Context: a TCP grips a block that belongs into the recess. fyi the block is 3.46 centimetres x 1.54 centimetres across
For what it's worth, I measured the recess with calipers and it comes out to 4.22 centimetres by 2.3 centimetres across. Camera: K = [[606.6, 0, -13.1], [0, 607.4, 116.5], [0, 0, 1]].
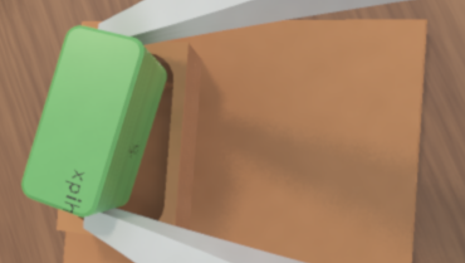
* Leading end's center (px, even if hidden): (116, 129)
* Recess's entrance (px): (120, 139)
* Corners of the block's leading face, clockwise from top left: (108, 55), (166, 70), (124, 206), (69, 186)
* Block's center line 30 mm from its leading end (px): (85, 121)
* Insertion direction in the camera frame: [0.43, 0.06, 0.90]

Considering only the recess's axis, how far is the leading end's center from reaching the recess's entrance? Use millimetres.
Can't tell exactly from nearly end-on: probably 0 to 13 mm. A side view would help.
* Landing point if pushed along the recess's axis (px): (118, 130)
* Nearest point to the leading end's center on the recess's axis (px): (117, 139)
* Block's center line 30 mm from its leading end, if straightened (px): (79, 123)

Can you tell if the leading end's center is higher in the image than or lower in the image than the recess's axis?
Higher

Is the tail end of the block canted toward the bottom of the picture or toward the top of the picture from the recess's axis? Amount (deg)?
Up, 1°

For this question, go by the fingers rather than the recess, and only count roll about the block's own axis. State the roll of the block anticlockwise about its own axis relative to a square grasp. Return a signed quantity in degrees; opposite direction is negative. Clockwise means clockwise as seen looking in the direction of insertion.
-13

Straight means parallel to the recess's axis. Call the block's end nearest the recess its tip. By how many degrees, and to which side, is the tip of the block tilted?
2° to the left

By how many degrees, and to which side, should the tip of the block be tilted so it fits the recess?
2° to the right

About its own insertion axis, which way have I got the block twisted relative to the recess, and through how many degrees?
Clockwise, through 12 degrees.

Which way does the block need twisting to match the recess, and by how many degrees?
Counterclockwise, 12°
